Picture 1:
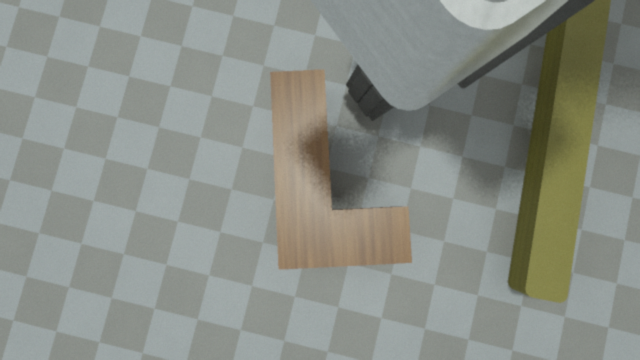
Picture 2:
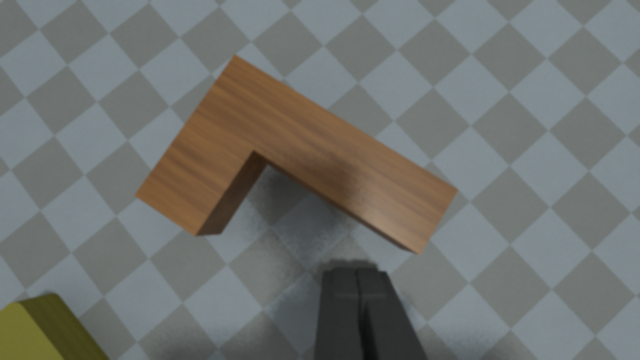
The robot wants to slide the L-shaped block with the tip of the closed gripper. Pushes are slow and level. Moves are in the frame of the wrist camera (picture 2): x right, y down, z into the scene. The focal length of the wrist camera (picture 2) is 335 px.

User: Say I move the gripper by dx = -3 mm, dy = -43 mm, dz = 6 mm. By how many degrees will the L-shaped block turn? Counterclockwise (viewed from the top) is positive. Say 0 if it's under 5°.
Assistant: 26

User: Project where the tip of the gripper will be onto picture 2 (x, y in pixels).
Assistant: (345, 181)
